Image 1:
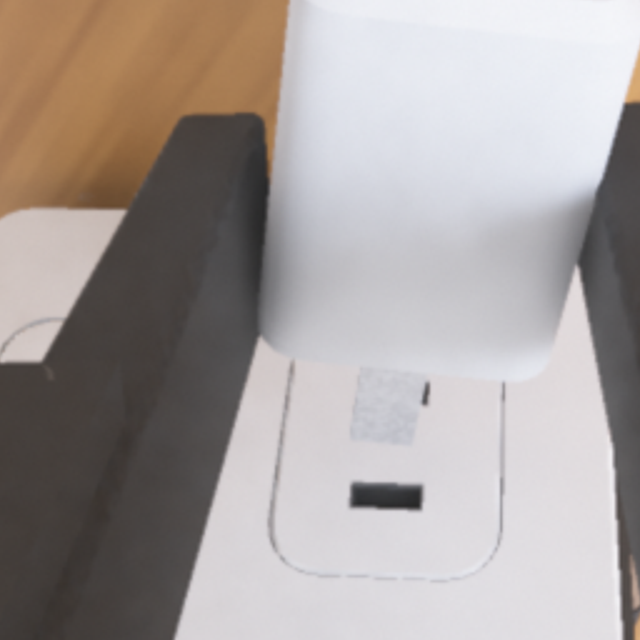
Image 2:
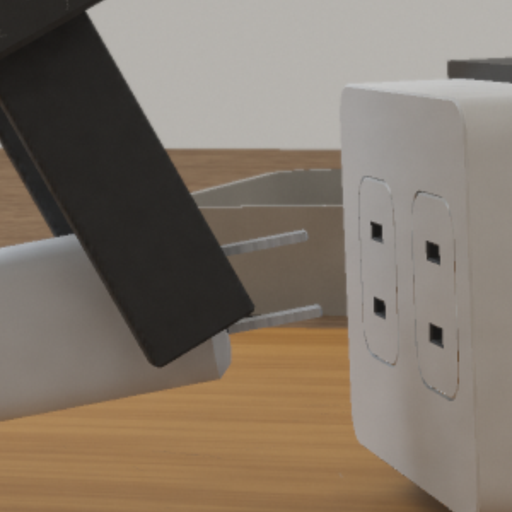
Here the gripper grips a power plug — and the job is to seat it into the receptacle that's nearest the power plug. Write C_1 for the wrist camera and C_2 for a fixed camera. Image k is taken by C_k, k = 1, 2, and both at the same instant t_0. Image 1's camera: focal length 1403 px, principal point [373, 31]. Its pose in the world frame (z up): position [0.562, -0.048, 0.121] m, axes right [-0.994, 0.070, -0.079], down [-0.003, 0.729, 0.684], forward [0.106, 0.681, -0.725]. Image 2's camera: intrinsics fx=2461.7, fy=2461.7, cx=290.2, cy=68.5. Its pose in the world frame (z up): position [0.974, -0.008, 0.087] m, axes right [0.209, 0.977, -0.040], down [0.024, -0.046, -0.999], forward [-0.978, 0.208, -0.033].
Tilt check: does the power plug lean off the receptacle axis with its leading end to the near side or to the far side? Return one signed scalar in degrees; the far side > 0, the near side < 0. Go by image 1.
-7

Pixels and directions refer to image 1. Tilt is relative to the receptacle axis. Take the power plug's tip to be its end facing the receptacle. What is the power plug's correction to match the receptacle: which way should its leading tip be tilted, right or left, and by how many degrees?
Right, 12 degrees

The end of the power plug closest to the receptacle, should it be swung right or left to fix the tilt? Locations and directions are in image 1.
It should be swung right.

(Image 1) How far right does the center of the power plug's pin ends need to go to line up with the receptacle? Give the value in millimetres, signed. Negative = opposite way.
0.3

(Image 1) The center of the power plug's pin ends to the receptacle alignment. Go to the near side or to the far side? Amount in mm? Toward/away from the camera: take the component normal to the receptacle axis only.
Far side, 0.3 mm

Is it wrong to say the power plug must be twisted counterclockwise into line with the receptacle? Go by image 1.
Yes

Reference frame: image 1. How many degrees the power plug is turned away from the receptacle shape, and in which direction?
3° counterclockwise
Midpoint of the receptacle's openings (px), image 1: [390, 442]
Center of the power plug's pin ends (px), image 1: [381, 390]
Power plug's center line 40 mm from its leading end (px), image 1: [437, 90]
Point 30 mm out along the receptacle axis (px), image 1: [371, 276]
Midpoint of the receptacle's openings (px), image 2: [378, 270]
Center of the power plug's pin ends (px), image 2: [314, 272]
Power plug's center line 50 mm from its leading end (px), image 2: [17, 329]
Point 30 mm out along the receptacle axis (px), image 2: [201, 281]
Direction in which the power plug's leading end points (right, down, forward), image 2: [0.98, -0.19, 0.02]
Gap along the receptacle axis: 10.9 mm
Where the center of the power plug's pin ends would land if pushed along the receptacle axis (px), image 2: [378, 268]
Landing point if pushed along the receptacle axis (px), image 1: [388, 445]

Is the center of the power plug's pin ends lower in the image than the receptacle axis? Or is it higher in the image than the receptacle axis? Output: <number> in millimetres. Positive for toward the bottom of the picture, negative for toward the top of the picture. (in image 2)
-0.3
